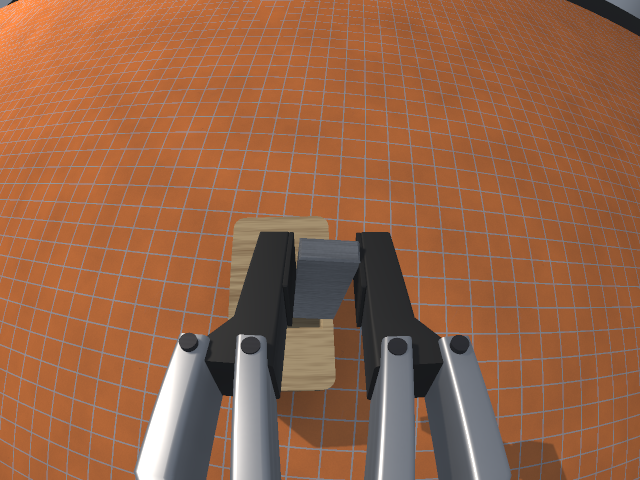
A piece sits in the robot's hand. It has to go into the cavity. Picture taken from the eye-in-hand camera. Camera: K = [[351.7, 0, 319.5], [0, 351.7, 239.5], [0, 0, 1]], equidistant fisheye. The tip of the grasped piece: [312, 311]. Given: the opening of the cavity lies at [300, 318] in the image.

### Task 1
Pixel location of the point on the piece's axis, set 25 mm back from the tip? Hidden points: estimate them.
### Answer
[318, 289]
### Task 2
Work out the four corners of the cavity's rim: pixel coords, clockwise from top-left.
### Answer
[281, 309], [319, 308], [320, 326], [281, 327]
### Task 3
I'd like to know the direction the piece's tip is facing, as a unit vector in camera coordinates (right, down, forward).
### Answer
[-0.11, 0.50, 0.86]
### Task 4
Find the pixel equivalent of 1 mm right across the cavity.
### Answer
2.0
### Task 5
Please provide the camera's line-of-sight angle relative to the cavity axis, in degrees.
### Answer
12.5
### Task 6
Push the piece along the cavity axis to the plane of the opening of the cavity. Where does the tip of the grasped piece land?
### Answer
[312, 323]
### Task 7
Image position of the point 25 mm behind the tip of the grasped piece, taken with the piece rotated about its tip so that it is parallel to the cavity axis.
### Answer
[313, 294]
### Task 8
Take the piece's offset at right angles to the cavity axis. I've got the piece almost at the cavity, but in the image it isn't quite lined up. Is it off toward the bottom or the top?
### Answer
bottom
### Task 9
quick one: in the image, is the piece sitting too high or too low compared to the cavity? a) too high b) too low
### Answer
b
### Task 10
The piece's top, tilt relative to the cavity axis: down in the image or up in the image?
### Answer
up
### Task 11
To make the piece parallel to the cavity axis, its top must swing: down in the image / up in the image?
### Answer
down
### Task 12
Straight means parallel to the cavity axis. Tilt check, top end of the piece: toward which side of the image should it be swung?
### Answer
Left
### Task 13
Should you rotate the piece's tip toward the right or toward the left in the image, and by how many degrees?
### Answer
Toward the right, 4.8°
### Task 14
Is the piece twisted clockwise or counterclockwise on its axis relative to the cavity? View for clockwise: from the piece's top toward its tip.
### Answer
clockwise
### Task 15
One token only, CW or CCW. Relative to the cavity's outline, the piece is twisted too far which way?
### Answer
CW
